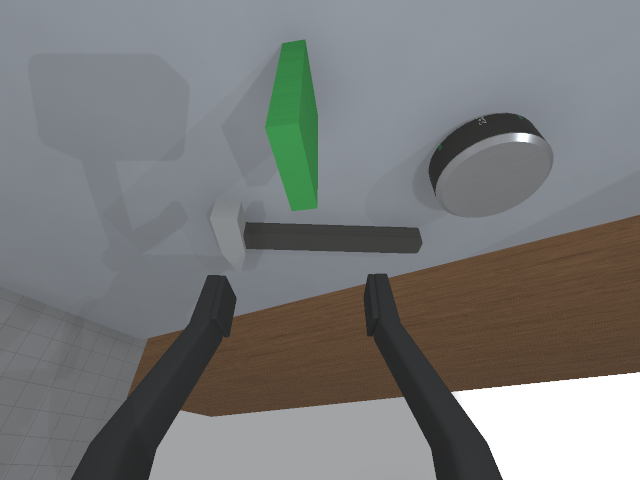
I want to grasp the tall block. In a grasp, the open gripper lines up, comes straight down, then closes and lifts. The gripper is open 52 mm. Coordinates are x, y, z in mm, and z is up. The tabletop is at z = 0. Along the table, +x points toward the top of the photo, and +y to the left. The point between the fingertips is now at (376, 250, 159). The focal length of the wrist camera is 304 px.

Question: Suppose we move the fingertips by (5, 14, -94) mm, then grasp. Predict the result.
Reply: It's held firmly, and lifts cleanly.
